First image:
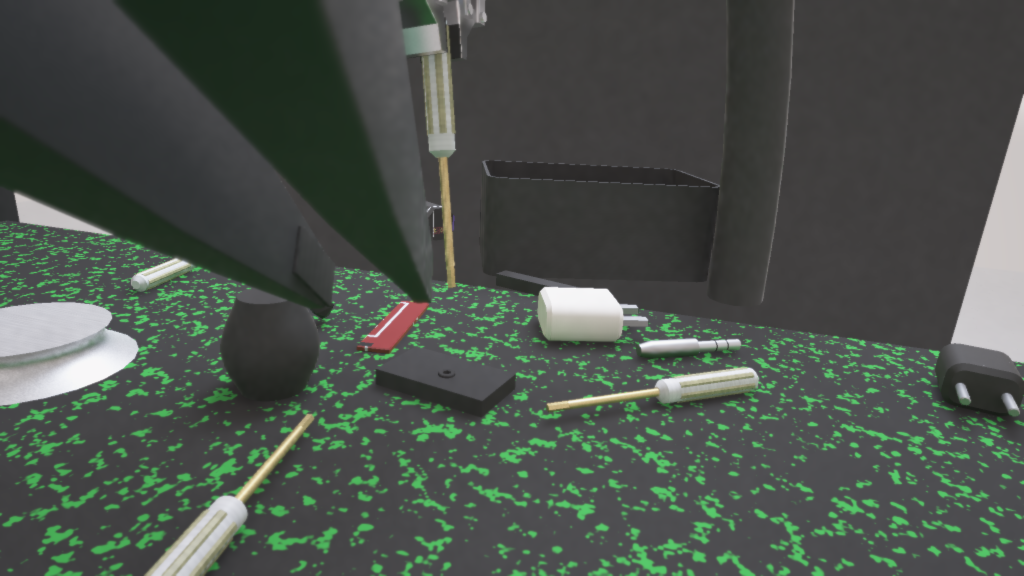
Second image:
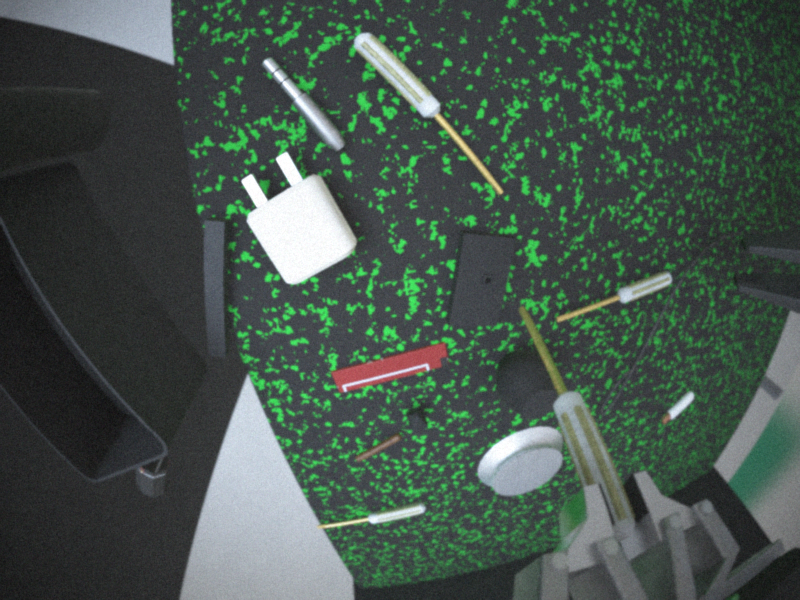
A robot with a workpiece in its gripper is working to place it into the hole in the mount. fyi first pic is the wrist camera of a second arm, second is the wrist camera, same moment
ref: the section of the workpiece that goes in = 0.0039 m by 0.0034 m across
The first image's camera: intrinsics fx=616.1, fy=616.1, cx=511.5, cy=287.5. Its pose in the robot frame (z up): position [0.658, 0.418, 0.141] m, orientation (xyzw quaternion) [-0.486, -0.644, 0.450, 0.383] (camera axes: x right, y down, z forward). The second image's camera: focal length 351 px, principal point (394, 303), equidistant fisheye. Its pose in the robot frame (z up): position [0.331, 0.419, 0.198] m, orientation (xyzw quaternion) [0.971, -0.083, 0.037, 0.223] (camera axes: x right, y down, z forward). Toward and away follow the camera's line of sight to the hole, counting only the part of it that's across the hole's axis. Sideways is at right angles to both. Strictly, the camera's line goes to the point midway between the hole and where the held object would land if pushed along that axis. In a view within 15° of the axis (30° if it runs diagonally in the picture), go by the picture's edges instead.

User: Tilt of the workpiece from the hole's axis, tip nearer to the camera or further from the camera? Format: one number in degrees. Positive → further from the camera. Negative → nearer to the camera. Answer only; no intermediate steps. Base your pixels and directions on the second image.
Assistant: -2

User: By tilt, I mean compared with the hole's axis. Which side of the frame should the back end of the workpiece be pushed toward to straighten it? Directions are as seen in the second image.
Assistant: Right

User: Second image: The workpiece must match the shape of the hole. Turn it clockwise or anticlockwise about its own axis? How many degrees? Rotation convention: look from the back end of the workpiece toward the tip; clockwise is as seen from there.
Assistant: Hard to tell from this view: probably between 27 degrees clockwise and 10 degrees anticlockwise. I'd look again from closer, or from another side.

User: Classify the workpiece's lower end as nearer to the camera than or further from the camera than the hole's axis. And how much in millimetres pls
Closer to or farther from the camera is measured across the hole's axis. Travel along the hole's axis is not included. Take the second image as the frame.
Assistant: 0 mm
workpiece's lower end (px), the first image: (451, 287)
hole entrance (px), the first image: (446, 372)
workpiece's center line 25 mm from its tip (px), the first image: (448, 233)
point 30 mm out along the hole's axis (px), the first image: (448, 314)
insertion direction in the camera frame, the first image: [-0.06, 0.95, 0.30]
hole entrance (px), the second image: (488, 280)
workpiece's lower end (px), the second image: (521, 309)
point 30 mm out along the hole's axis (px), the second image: (507, 301)
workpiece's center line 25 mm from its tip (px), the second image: (538, 340)
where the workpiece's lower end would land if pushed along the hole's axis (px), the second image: (491, 277)
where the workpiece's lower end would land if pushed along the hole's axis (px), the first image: (449, 374)

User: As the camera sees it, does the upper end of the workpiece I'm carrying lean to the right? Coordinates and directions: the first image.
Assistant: No
